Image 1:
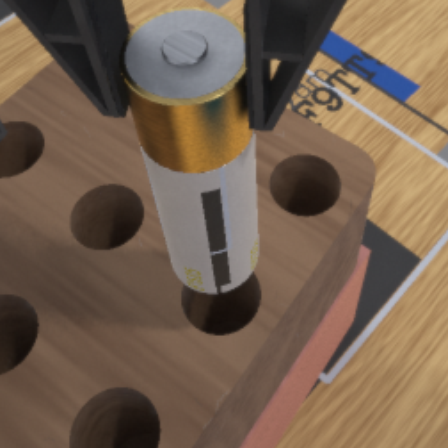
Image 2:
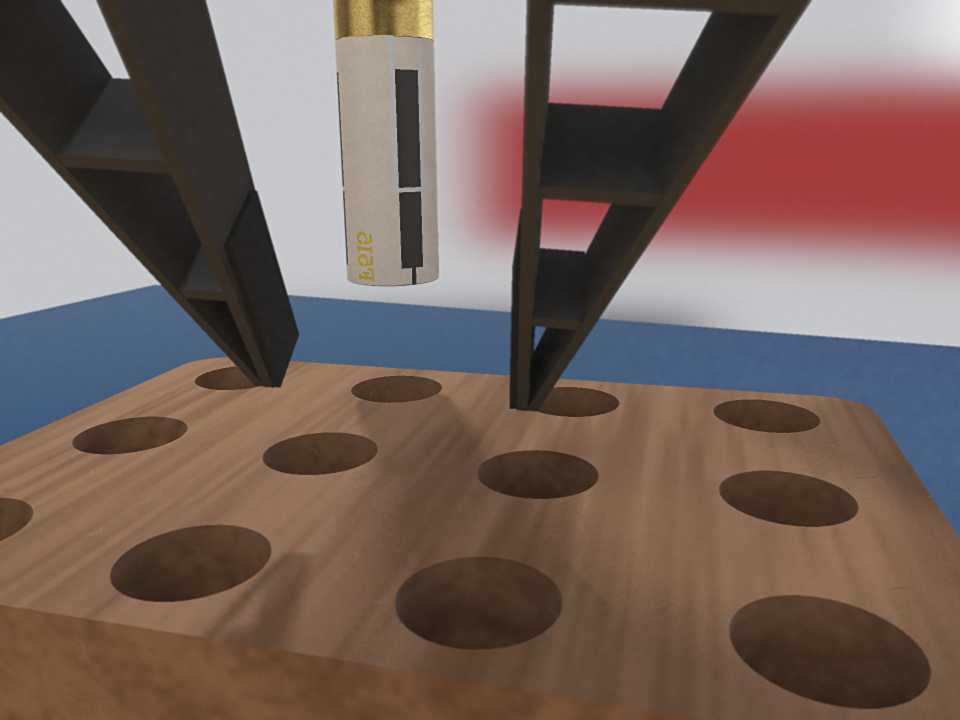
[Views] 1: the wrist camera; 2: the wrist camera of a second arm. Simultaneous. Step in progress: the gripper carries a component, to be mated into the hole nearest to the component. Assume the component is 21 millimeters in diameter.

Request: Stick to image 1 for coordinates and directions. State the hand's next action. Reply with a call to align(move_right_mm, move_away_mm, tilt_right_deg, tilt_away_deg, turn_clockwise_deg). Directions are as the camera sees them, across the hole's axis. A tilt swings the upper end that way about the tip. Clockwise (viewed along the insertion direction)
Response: align(0.0, 0.2, 0, 0, 0)
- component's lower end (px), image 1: [214, 251]
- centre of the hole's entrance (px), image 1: [221, 295]
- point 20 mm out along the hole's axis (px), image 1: [216, 262]
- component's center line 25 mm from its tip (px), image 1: [206, 197]
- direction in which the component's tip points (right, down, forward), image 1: [0.02, 0.63, 0.78]
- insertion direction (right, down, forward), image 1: [0.02, 0.63, 0.78]
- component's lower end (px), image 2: [393, 279]
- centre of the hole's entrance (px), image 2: [396, 388]
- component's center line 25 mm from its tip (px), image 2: [389, 167]
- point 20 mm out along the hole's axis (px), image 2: [393, 305]
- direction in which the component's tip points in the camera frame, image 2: [0.01, 0.96, 0.26]
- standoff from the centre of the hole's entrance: 26.2 mm
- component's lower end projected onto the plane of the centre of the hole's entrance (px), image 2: [397, 388]
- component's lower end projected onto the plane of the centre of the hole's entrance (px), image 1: [221, 295]

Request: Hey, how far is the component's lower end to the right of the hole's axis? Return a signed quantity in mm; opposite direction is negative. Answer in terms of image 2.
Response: +0.1

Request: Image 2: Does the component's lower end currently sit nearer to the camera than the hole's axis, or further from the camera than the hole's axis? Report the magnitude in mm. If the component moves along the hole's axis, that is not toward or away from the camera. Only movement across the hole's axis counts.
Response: further, 0.1 mm
